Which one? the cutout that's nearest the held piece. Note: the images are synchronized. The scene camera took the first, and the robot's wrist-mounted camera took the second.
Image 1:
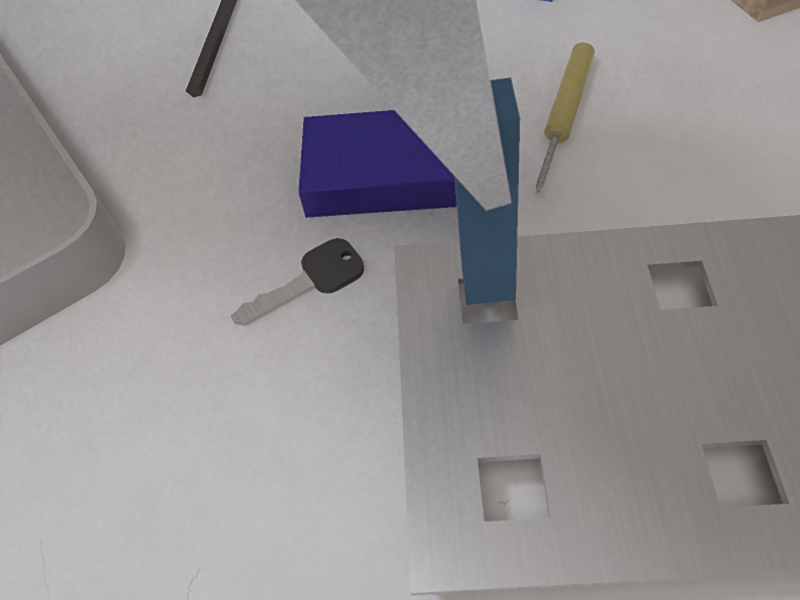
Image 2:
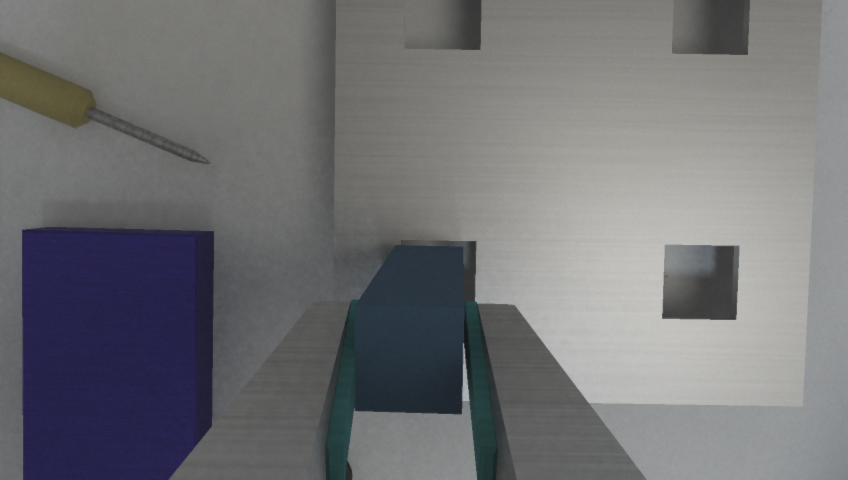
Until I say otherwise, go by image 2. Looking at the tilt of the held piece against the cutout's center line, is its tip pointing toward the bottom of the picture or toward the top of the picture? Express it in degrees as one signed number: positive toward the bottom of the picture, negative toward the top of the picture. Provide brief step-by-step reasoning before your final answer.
Tip at [428, 279]
50 mm back along its center line: [416, 330]
If it were straight, that would be at [432, 314]
The difference has a component of 16.2 px toward the bottom of the picture
At about 6.21 px/mm, that's 16.2 / 6.21 = 2.6 mm
Its tail end leans asin(2.6 / 50) = 3° that way, so its tip points toward the top of the picture
Final answer: -3
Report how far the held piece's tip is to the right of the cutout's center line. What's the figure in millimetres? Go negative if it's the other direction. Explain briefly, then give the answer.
Tip at [428, 279], cutout at [438, 278]
Gap along the axis ≈ 5.4 mm
Pushed straight in, it lands at [428, 276]
Its miss has a component of 9.7 px left
Scale that way ≈ 4.38 px/mm
Offset = 9.7 / 4.38 = 2.2 mm
Final answer: -2.2
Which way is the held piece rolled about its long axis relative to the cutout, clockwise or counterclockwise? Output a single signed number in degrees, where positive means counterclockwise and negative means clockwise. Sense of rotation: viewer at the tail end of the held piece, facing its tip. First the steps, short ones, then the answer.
Across its tip, its midline runs from [394, 278] to [462, 280]
Matched to the cutout, that would run from [394, 278] to [462, 280]
So it's rolled about 0°
Final answer: 0
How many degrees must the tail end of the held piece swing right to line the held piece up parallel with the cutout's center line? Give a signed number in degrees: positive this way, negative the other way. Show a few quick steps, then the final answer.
Tip at [428, 279]
50 mm back along its center line: [416, 330]
If it were straight, that would be at [432, 314]
The difference has a component of 16.1 px left
At about 6.26 px/mm, that's 16.1 / 6.26 = 2.6 mm
Its tail end leans asin(2.6 / 50) = 3° that way, so its tip points right
Final answer: 3
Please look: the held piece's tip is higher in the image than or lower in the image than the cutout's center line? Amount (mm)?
Higher, 0.3 mm
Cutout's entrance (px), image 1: [487, 298]
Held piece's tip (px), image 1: [488, 283]
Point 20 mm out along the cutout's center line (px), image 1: [490, 260]
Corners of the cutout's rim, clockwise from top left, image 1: [457, 278], [511, 274], [518, 319], [462, 323]
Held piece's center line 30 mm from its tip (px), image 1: [486, 215]
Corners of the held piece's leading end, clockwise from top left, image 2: [395, 245], [463, 246], [461, 313], [394, 311]
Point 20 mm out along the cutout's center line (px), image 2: [440, 288]
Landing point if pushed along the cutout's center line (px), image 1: [487, 292]
